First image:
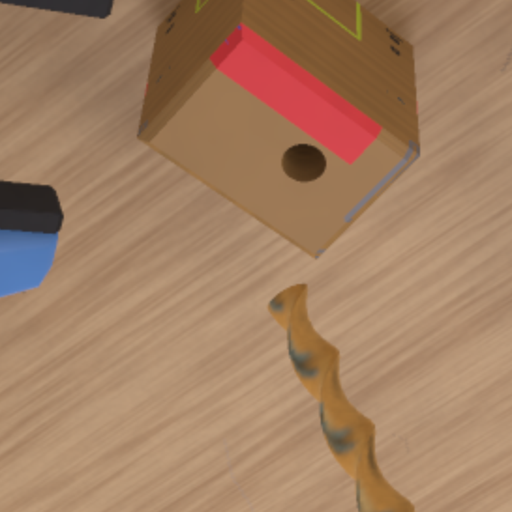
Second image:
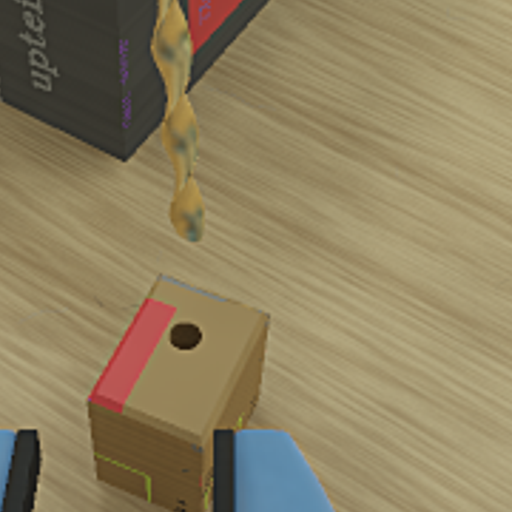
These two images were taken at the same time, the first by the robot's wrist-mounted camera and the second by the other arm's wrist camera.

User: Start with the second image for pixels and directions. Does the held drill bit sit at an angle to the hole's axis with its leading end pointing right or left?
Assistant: Right
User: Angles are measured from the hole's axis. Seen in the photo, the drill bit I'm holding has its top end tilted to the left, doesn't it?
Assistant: Yes
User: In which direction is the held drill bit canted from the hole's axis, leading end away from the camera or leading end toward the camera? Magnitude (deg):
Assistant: Toward, 15.1 degrees
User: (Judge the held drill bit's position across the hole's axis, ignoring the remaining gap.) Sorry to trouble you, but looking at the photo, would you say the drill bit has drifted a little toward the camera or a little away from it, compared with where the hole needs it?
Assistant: toward
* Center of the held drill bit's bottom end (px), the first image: [287, 297]
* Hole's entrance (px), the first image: [303, 163]
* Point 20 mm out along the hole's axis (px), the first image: [299, 283]
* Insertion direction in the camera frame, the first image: [-0.11, -0.63, 0.77]
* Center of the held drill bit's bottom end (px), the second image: [188, 234]
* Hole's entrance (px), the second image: [185, 336]
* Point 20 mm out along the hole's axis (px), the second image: [187, 239]
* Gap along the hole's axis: 22 mm
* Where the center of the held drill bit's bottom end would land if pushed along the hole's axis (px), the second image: [186, 342]
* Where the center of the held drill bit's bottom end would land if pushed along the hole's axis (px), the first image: [293, 161]
